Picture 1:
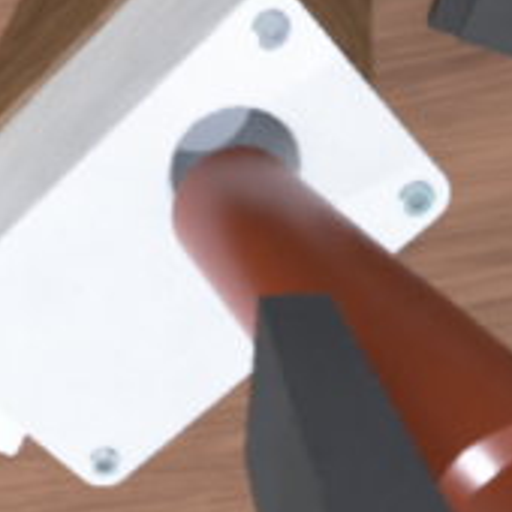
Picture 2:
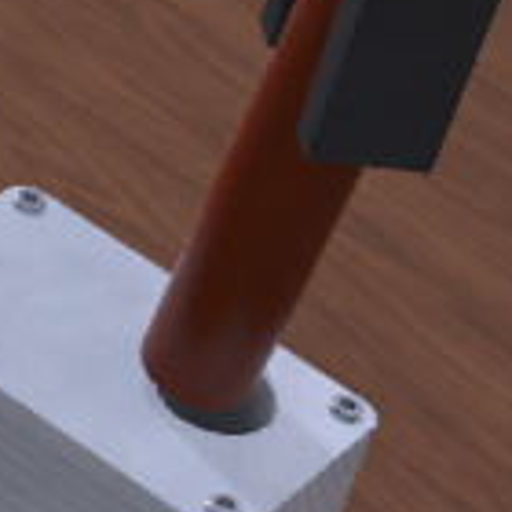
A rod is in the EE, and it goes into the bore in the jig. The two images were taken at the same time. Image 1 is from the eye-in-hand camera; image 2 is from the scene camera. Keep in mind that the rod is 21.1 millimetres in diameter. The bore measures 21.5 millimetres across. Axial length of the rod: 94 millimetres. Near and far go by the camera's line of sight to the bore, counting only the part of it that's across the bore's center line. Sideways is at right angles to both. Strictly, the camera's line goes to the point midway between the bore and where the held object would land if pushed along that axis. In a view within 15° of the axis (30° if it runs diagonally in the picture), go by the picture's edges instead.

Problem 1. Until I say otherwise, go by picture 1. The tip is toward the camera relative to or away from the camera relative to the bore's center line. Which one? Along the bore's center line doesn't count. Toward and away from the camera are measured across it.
Away
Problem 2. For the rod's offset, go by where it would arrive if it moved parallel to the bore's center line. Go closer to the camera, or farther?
Closer.
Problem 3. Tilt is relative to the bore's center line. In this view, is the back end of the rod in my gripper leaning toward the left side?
No
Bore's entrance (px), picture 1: (236,173)
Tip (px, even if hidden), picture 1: (230,206)
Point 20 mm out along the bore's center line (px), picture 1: (259,218)
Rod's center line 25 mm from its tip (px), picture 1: (281,260)
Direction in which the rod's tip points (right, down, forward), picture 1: [-0.20, -0.47, 0.86]
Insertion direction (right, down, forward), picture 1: [-0.07, -0.52, 0.85]
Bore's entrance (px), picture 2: (217,389)
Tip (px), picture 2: (195,371)
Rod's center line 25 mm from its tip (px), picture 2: (242,271)
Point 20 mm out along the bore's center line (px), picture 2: (248,300)
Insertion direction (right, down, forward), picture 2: [-0.31, 0.84, 0.45]
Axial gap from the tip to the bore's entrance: 3 mm
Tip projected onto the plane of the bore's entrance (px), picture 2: (191,383)
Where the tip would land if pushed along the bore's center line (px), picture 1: (227,200)
